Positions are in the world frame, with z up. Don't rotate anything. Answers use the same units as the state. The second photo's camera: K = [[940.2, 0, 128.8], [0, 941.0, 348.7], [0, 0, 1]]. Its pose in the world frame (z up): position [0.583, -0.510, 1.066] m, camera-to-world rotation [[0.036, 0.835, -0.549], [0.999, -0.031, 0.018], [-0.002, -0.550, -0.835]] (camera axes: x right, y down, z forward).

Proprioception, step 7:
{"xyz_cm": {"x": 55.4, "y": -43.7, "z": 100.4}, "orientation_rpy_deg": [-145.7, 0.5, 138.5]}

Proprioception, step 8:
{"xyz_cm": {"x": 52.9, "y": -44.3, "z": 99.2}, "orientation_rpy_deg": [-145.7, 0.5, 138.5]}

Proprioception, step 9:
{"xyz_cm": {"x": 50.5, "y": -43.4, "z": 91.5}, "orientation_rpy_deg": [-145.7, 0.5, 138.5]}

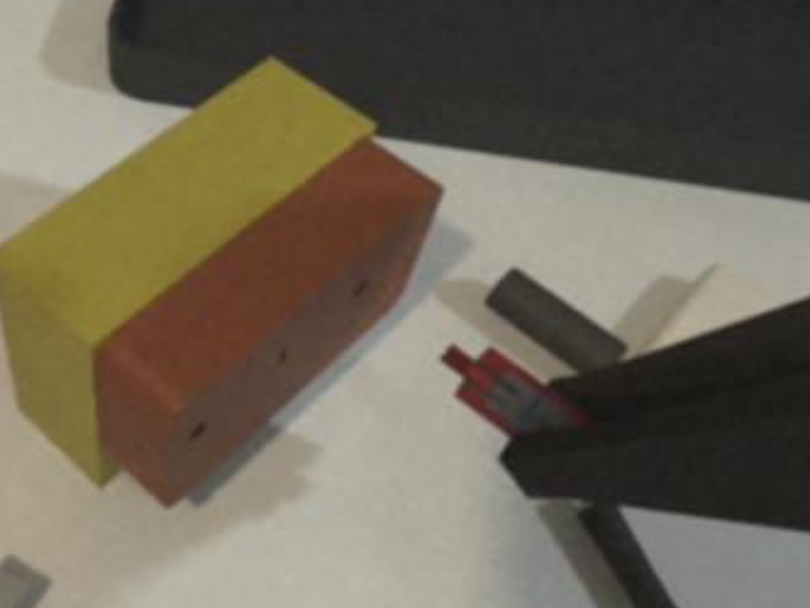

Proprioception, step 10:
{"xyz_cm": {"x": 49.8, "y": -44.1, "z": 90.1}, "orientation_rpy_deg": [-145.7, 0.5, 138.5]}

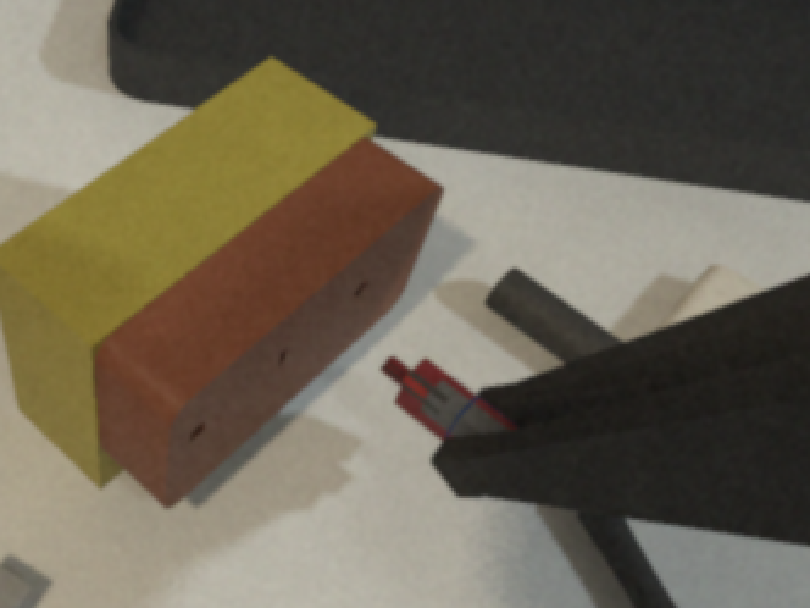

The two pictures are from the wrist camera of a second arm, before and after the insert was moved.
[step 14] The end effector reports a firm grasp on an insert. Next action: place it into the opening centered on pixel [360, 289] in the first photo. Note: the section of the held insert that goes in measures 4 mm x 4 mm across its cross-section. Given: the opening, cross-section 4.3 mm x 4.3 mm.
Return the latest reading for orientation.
[-145.7, 0.5, 138.5]

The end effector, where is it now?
{"x": 49.8, "y": -44.1, "z": 90.1}

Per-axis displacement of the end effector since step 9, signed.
{"x": -0.7, "y": -0.7, "z": -1.4}

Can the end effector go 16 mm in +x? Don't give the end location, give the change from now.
{"x": 1.6, "y": 0.0, "z": 0.0}
